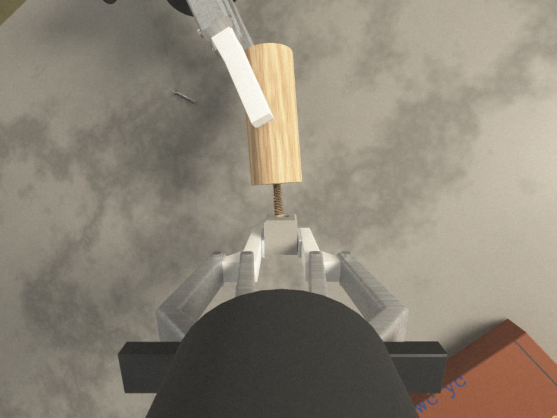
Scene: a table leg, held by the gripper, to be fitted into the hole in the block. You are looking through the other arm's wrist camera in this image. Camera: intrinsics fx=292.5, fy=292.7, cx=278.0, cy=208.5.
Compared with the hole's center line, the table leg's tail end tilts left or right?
left
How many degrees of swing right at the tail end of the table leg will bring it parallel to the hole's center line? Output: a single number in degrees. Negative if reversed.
4
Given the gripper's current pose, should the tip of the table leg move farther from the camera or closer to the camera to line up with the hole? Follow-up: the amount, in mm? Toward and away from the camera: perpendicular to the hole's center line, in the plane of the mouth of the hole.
Unclear from this view: probably between 0 mm and 14 mm farther. I'd look again from closer, or from another side.
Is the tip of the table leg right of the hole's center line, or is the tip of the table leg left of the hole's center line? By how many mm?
2 mm left
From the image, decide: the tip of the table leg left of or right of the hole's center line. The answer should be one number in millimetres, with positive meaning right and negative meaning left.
-2
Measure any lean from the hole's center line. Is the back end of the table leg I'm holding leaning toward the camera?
No.
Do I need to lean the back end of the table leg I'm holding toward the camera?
Yes.
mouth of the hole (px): [283, 216]
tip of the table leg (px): [279, 215]
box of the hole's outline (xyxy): [277, 214, 288, 217]
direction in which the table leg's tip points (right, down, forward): [0.08, 0.99, 0.08]
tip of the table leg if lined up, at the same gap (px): [283, 213]
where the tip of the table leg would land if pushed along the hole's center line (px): [279, 218]
